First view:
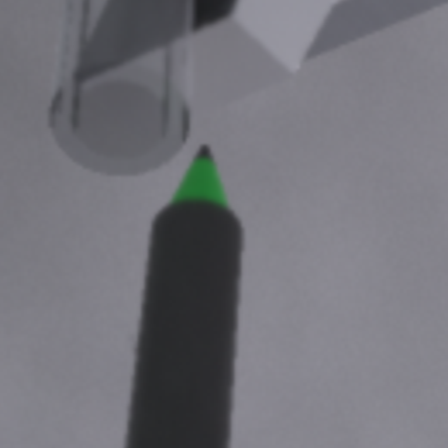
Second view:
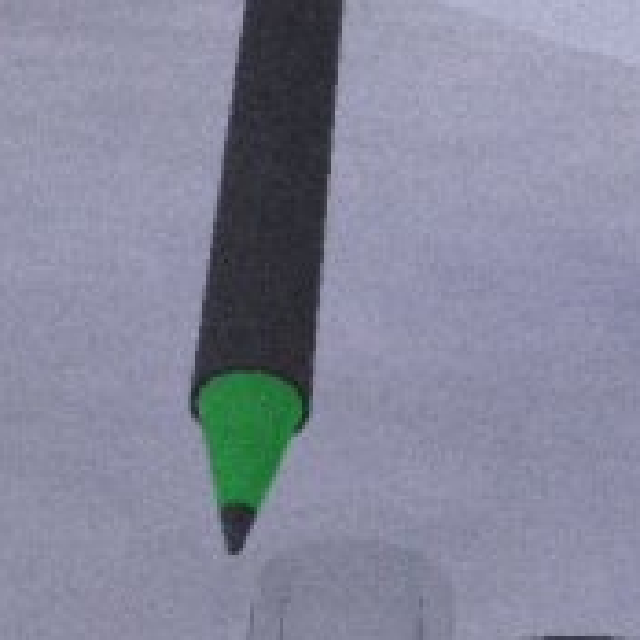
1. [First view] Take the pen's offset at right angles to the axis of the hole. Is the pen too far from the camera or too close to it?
Too far from the camera, by 2.1 mm.
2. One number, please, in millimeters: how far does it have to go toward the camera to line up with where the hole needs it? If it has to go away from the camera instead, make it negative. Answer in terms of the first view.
+2.1 mm
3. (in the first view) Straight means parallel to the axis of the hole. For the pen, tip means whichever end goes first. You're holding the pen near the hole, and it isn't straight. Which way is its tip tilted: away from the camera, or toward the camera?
toward
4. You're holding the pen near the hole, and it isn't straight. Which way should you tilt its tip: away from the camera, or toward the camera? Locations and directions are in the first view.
away
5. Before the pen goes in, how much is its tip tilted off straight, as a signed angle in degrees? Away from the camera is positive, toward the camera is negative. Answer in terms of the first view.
-3.1°
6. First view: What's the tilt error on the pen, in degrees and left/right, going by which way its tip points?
2.7° right
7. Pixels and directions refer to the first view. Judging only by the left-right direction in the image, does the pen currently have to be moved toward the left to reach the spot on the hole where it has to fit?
Yes
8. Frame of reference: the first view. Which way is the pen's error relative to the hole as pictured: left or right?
Right
